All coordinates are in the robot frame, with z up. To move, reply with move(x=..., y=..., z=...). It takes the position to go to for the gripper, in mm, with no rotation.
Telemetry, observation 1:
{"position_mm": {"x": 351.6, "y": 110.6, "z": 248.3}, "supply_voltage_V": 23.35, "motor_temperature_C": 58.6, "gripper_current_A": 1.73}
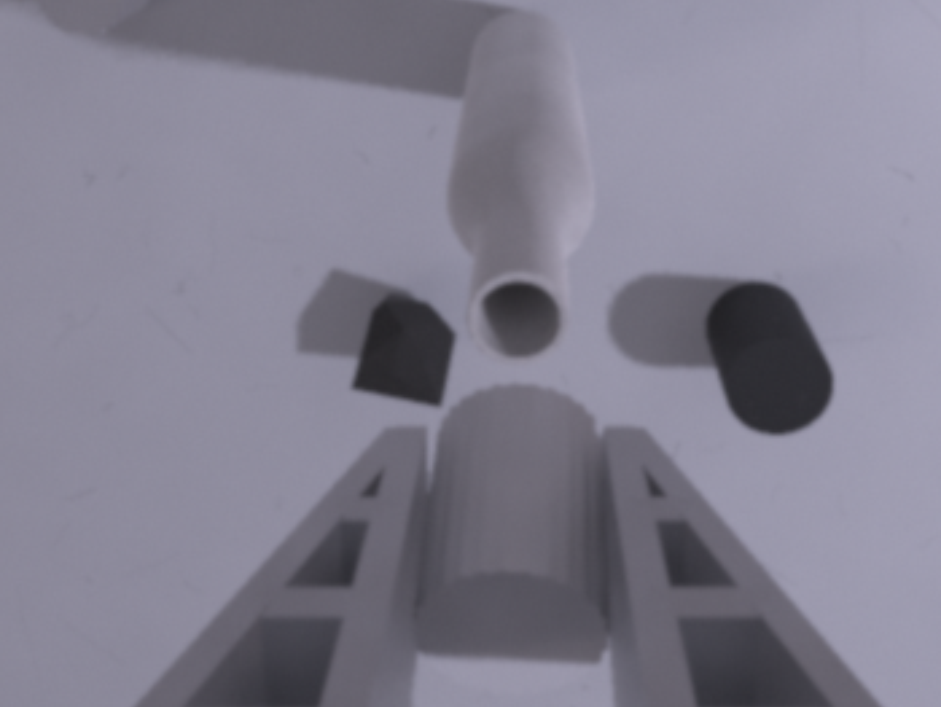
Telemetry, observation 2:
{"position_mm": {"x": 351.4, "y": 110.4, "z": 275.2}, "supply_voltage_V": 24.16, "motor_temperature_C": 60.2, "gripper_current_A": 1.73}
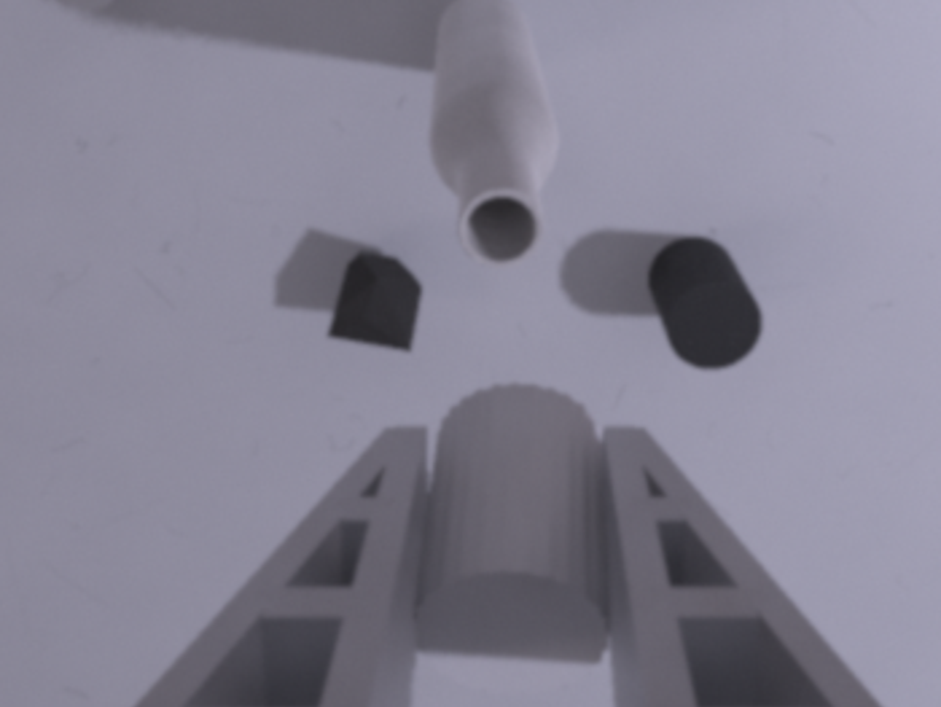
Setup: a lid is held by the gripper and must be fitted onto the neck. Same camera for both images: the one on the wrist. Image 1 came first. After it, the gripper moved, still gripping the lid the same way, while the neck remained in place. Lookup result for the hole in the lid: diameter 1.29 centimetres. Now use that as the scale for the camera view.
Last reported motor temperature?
60.2 C
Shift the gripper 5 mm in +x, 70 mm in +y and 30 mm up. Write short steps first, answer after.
Now at {"x": 351.4, "y": 110.4, "z": 275.2}
Move by {"x": 5.0, "y": 70.0, "z": 30.0}
x: 351.4 + 5.0 = 356.4
y: 110.4 + 70.0 = 180.4
z: 275.2 + 30.0 = 305.2
=> move(x=356.4, y=180.4, z=305.2)
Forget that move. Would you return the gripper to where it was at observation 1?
move(x=351.6, y=110.6, z=248.3)
